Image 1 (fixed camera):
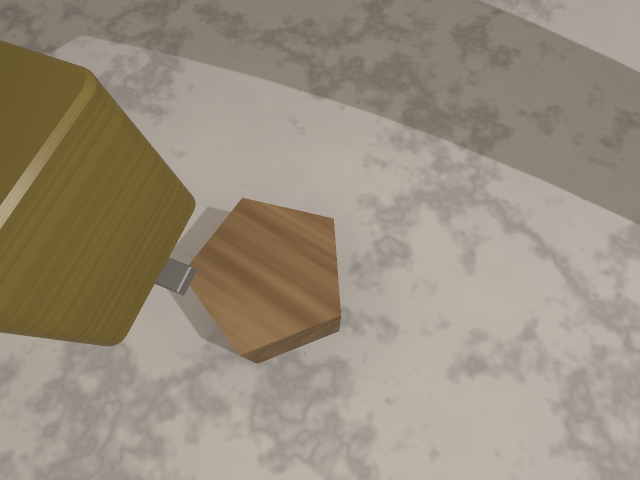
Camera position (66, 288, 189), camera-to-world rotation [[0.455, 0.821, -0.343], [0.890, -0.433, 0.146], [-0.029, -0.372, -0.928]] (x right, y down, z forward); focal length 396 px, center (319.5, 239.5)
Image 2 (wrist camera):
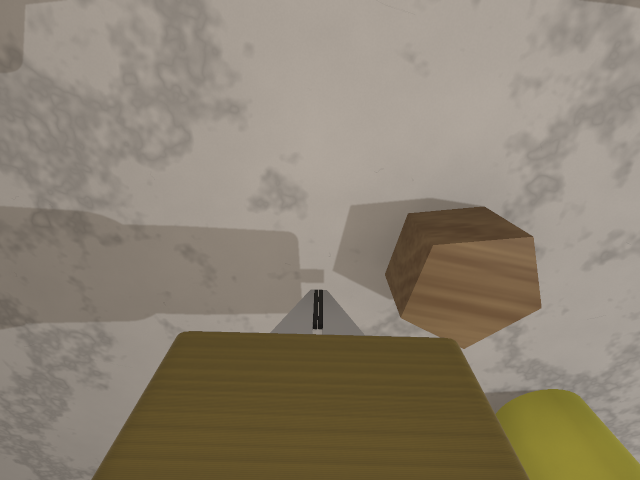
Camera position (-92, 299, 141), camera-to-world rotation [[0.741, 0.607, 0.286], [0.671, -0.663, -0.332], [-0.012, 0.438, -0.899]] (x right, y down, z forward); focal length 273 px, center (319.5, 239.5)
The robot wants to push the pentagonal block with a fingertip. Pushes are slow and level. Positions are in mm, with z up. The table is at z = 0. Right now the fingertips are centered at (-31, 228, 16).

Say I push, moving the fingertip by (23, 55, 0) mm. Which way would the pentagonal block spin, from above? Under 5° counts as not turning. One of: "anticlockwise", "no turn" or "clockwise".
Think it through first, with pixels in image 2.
The push goes from (318, 292) to (422, 252).
In image 2, it goes mostly right.
The center of mass is at (455, 272). Projected to the push's height, it's at (452, 269).
The push's line passes above the center of mass.
Pushing right, above the center of mass, turns it clockwise.
Answer: clockwise
